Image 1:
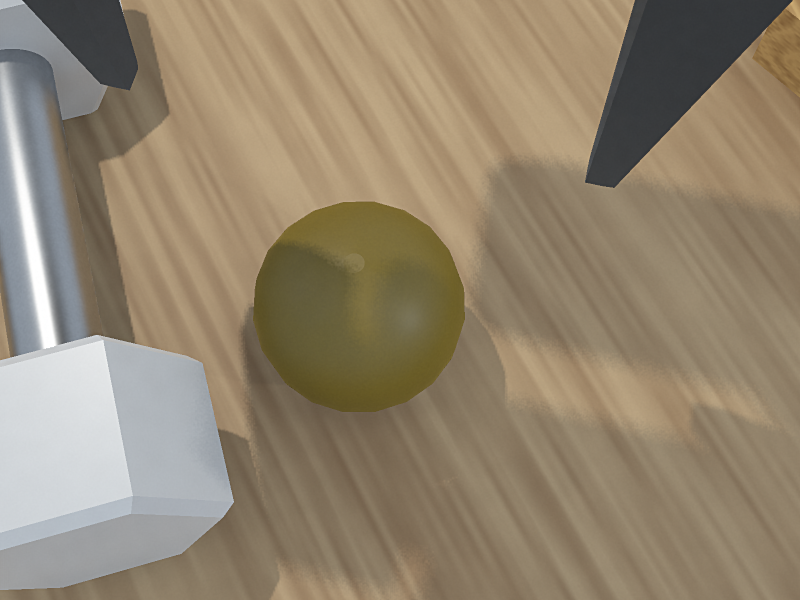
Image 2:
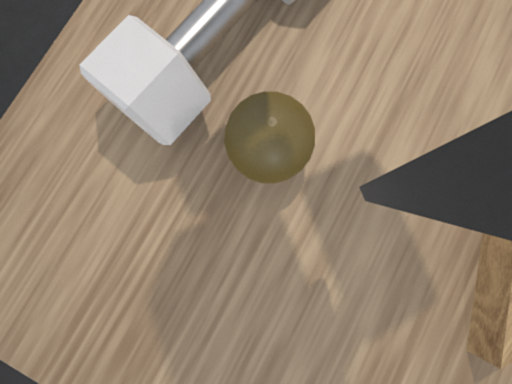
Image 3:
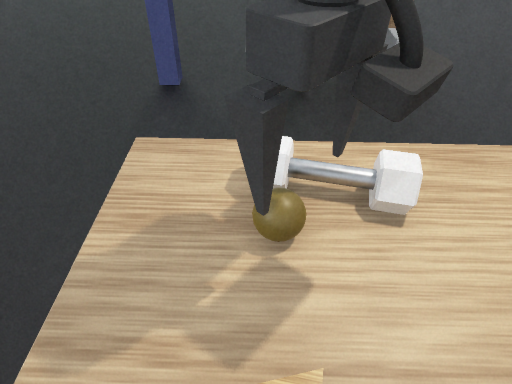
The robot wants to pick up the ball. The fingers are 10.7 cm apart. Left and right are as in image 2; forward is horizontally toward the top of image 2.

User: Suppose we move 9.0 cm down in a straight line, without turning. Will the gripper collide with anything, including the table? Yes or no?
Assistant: Yes
